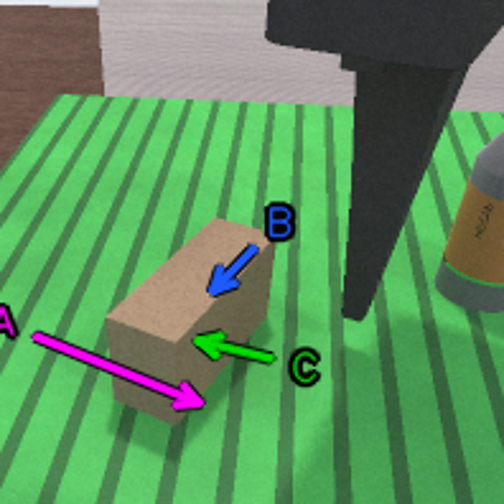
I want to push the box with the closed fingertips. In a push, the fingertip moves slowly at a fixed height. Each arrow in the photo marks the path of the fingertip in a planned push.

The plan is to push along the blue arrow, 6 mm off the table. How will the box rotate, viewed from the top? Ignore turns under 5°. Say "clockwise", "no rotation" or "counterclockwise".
no rotation
